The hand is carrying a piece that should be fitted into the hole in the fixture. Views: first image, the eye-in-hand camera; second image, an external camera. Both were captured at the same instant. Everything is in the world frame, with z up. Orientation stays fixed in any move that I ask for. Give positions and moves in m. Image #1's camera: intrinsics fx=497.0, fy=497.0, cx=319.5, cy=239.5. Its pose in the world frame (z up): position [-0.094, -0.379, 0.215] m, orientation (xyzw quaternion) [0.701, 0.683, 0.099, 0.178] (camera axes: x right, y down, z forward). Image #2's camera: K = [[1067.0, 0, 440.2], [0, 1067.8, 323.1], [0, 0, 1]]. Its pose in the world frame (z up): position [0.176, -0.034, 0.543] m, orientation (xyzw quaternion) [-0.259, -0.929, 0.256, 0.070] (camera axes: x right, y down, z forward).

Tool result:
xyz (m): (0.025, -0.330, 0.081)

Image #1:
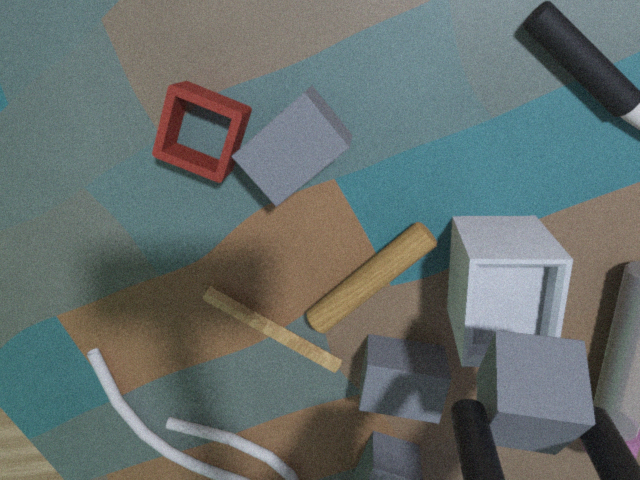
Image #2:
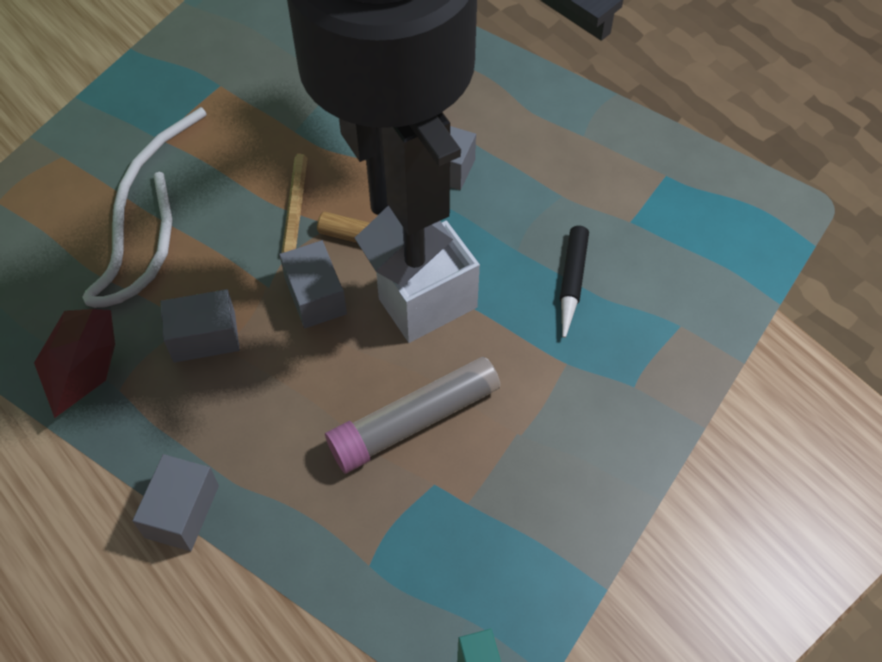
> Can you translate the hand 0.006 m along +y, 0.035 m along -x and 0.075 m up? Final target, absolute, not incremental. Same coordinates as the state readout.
(-0.010, -0.324, 0.156)
